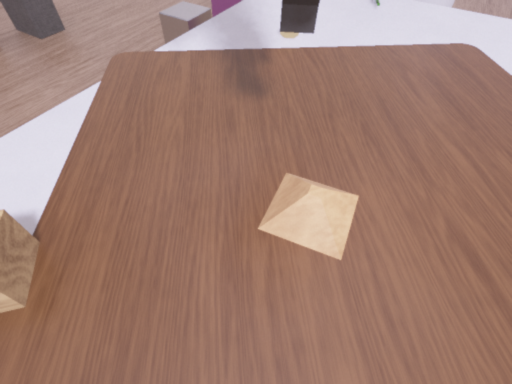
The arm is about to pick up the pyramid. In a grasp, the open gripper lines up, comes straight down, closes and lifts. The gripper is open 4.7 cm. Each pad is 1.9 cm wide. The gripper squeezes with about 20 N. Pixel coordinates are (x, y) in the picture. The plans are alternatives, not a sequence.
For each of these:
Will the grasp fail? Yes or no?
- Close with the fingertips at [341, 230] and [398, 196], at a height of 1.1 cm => Yes
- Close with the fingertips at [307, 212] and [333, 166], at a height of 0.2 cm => Yes
